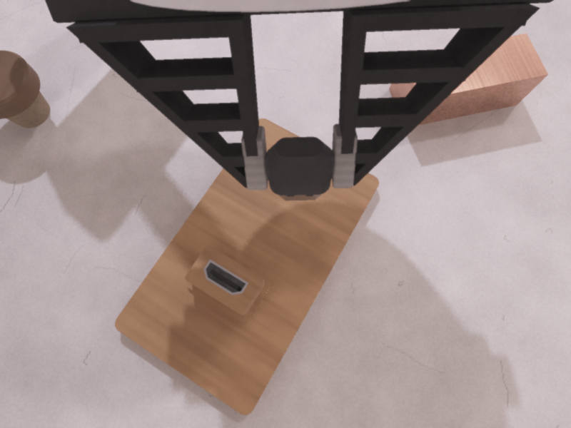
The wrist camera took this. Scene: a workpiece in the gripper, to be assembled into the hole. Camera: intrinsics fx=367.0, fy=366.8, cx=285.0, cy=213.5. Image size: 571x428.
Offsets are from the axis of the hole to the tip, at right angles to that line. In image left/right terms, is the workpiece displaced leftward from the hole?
No
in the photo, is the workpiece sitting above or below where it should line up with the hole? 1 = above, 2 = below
1
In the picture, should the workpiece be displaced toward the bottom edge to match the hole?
Yes
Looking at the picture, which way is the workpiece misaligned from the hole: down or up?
Up
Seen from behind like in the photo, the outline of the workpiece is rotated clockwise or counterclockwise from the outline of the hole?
counterclockwise
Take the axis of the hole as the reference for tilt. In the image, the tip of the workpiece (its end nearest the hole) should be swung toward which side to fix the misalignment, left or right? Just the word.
left
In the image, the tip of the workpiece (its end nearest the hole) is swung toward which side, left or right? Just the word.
right
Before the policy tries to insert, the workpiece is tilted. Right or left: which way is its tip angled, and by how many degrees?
Right, 3 degrees
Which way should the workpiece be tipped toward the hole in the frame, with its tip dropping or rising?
rising
